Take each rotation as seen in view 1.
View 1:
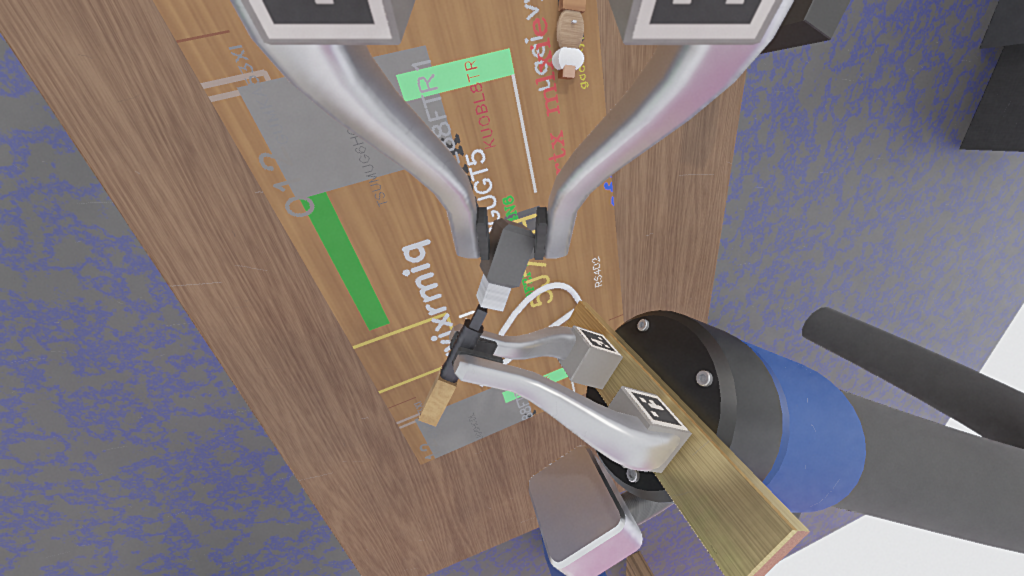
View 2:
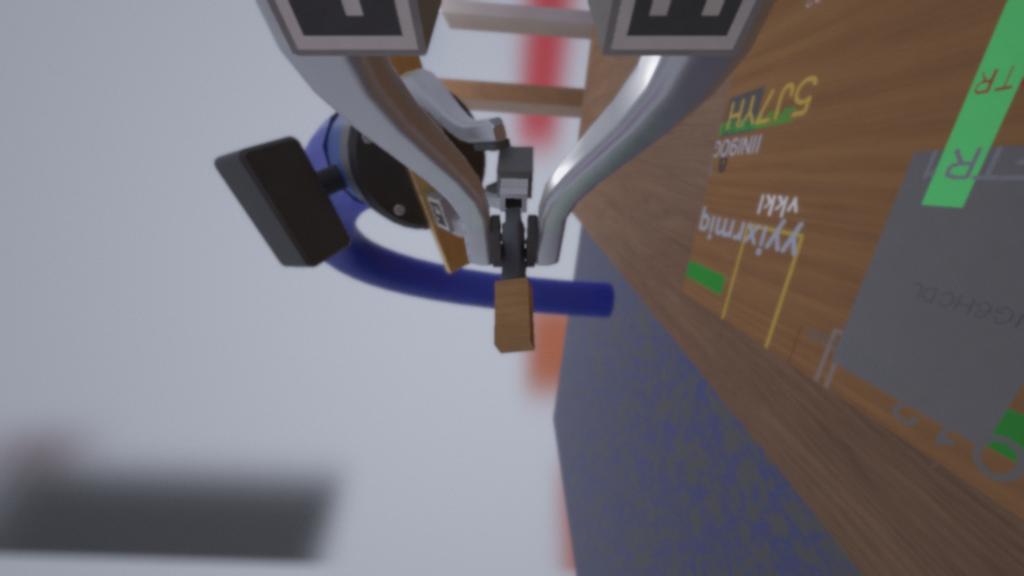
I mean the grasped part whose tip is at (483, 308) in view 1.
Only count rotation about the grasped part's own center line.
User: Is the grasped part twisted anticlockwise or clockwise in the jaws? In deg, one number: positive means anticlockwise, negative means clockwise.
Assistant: -13
